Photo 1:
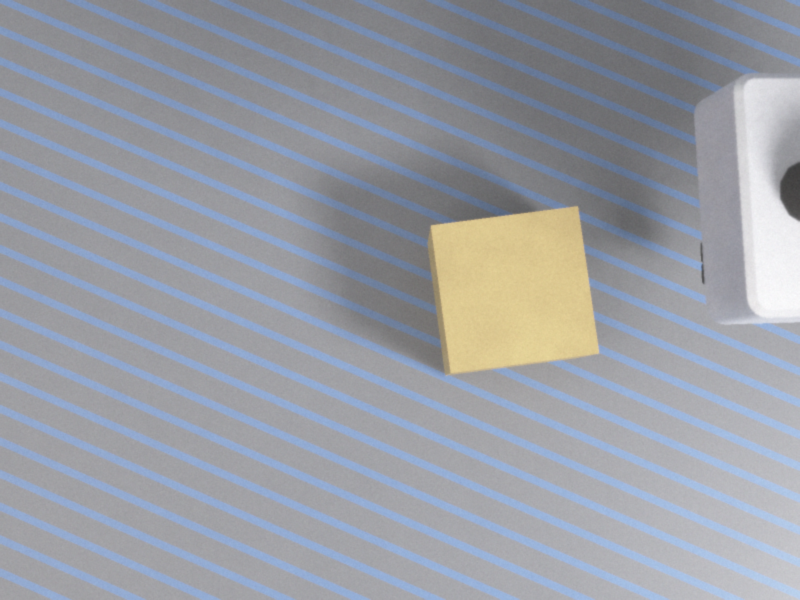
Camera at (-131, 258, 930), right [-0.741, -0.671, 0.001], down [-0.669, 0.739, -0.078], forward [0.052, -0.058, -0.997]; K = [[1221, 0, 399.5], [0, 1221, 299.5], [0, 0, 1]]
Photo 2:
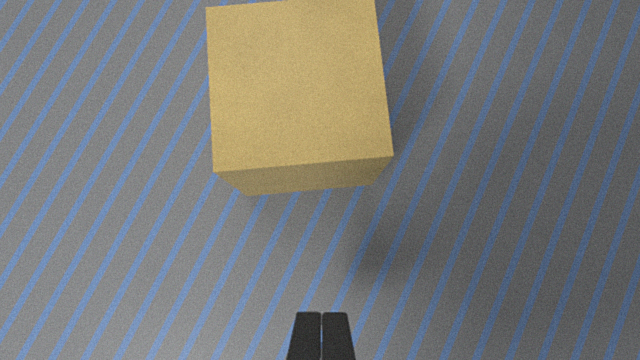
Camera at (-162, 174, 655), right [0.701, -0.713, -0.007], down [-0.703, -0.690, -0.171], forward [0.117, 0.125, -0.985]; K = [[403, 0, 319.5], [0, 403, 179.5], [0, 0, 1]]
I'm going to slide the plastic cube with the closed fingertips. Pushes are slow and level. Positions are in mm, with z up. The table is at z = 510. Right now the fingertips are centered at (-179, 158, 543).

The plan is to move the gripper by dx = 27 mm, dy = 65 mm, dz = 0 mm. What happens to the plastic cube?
It slides, and turns clockwise by about 40° (seen from above).

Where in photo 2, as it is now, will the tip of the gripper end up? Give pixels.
(226, 104)

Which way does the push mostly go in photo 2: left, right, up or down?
up

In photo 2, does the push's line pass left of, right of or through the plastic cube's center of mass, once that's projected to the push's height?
Left of it
